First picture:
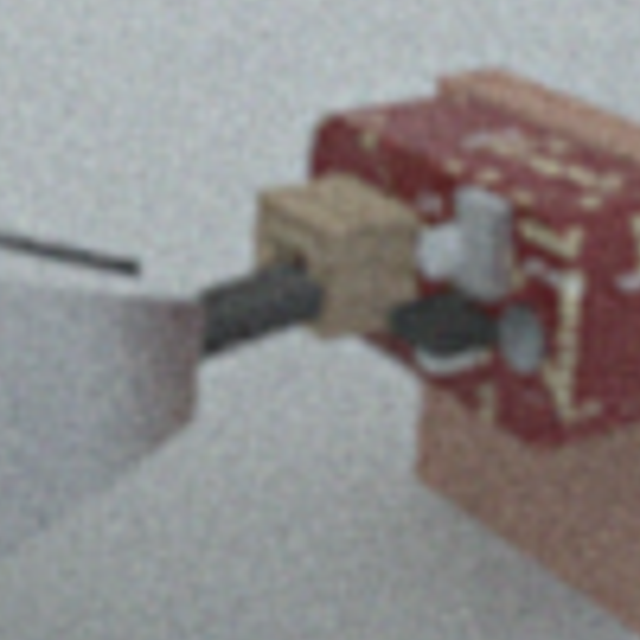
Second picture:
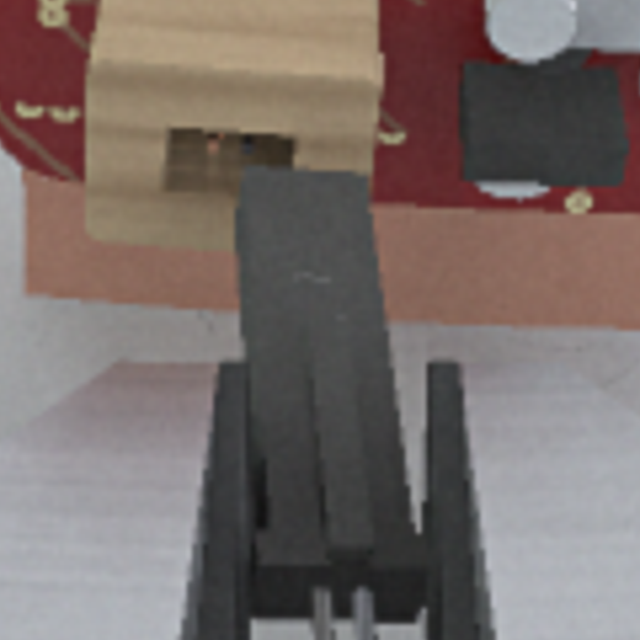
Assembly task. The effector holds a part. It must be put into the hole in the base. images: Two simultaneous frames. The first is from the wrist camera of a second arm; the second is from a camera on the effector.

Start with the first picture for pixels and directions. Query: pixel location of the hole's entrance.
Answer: [290, 265]
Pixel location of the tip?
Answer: [304, 288]
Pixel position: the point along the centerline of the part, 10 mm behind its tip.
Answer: [233, 313]
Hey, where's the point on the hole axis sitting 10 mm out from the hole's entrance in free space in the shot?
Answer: [215, 280]
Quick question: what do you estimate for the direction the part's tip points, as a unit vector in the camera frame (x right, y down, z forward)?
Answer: [0.85, -0.23, 0.48]
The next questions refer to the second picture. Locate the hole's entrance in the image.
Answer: [228, 163]
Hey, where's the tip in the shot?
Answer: [299, 192]
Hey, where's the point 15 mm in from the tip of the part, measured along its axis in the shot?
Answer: [319, 391]
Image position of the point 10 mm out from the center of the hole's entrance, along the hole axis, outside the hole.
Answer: [218, 281]
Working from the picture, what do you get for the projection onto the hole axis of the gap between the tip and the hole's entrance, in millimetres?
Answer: 1
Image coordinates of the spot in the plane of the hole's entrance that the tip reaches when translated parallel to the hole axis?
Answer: [299, 186]
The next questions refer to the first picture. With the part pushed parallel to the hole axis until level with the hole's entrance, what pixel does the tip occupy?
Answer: [309, 288]
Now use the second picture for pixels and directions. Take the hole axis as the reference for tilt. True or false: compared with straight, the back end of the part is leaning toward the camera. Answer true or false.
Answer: false
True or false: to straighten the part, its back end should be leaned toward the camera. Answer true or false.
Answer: true
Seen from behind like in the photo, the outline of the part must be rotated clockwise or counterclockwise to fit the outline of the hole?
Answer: counterclockwise
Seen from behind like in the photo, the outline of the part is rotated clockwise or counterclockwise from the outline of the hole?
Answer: clockwise
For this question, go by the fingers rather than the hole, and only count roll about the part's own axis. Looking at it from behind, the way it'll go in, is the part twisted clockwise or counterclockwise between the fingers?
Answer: clockwise
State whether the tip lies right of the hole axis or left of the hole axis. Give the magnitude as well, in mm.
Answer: 4 mm right
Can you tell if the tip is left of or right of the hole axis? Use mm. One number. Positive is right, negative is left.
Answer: 4
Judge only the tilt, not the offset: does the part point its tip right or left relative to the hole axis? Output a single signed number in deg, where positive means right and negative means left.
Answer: -5.6
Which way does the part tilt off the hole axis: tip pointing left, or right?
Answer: Left
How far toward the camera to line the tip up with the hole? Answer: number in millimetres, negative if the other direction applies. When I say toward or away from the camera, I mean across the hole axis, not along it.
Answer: 1
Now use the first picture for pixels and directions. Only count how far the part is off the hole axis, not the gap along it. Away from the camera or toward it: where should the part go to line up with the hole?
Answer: Away from it
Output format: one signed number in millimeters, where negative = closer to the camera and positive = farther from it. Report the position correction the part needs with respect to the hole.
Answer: 3
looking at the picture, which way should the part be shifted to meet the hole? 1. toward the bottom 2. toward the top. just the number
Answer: 2
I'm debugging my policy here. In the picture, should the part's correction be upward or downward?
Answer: Upward
